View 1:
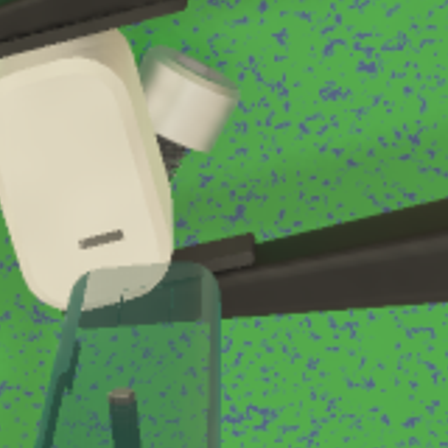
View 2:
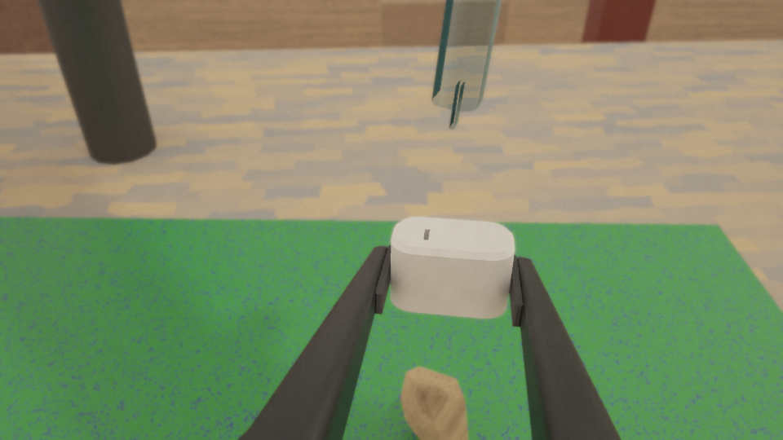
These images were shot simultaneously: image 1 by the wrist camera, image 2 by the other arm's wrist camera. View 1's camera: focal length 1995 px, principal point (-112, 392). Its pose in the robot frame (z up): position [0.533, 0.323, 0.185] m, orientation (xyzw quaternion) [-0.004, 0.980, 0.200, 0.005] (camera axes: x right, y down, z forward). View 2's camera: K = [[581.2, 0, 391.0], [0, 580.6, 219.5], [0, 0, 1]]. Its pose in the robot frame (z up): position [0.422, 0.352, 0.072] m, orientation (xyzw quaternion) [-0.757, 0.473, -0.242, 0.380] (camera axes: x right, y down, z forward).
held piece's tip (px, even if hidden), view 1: (147, 291)
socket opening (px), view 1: (101, 239)
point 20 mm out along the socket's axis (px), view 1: (93, 319)
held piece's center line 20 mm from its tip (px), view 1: (137, 370)
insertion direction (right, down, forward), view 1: [0.13, -0.43, 0.89]
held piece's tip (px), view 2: (453, 125)
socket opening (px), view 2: (426, 234)
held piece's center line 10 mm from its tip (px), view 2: (462, 71)
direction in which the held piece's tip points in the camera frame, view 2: [-0.10, 0.86, 0.50]
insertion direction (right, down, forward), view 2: [-0.01, 0.87, 0.49]
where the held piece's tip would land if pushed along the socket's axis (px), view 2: (444, 251)
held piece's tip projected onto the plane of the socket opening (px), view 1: (151, 185)

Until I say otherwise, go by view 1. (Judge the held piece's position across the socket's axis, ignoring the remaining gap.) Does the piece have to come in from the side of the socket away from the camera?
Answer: No

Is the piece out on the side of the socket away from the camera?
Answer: No

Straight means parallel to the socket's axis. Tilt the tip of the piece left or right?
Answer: Left

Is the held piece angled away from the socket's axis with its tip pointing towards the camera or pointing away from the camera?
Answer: away

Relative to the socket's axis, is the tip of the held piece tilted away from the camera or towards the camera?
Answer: away
